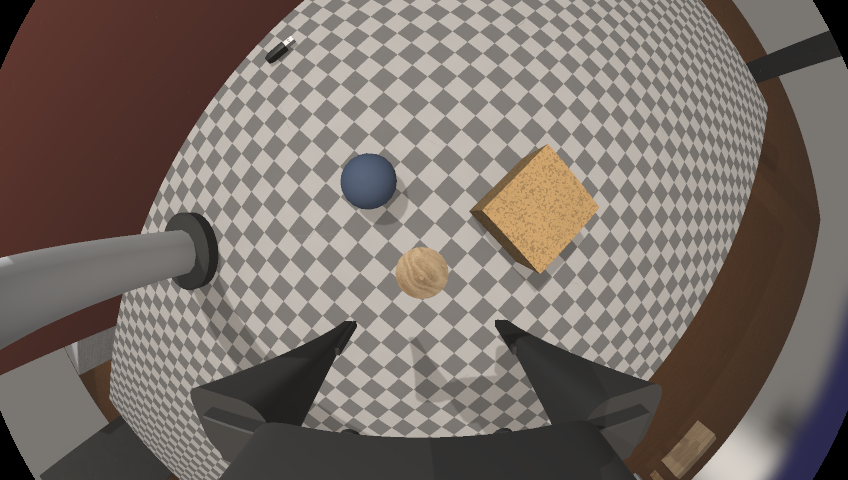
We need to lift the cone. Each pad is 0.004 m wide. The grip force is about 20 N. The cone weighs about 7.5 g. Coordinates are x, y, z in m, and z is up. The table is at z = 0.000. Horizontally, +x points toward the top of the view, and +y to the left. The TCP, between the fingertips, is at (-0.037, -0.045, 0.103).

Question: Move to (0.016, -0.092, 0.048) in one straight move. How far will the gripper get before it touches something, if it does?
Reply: About 0.070 m

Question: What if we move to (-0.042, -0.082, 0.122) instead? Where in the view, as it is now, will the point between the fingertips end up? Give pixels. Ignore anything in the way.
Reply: (496, 345)

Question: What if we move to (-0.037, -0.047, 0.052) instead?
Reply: (428, 299)
